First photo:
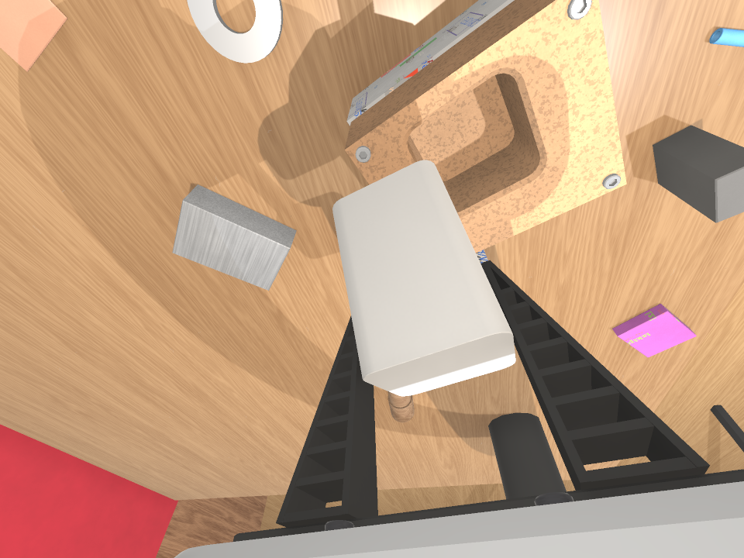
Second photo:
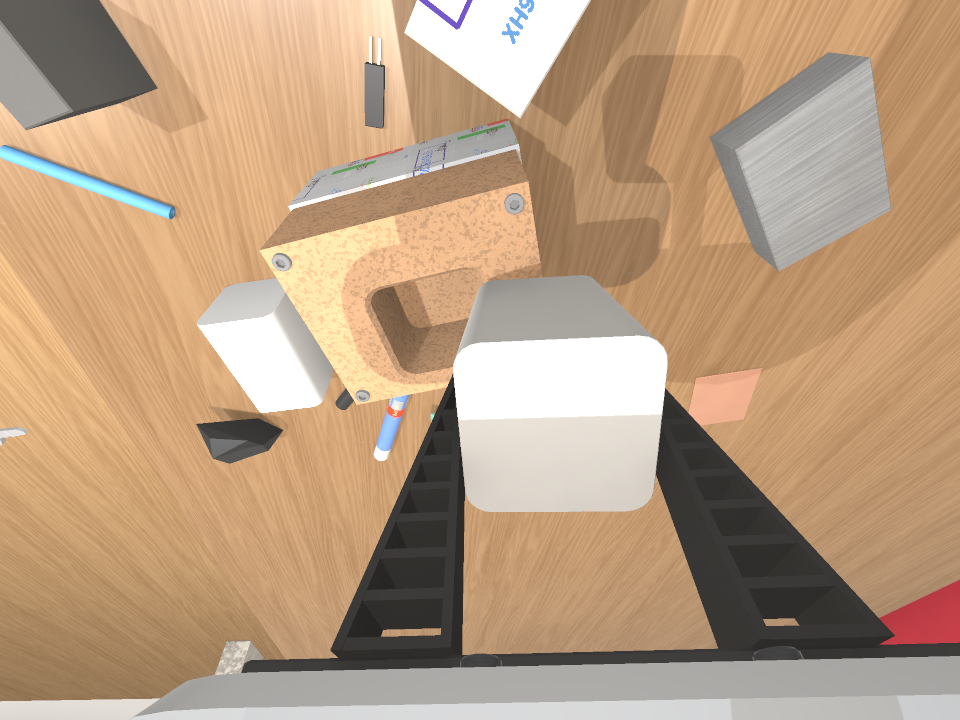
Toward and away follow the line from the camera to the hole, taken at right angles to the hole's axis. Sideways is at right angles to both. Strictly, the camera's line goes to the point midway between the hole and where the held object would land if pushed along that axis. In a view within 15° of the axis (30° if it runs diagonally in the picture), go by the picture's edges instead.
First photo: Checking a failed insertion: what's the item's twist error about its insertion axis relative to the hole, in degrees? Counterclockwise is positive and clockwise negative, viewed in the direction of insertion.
-9°

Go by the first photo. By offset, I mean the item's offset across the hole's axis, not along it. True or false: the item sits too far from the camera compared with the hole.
True

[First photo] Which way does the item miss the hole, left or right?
left

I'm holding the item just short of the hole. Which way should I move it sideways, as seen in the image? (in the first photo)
Right.

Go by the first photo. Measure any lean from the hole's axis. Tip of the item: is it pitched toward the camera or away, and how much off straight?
Toward, 19°

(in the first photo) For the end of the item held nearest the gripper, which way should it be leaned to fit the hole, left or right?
left
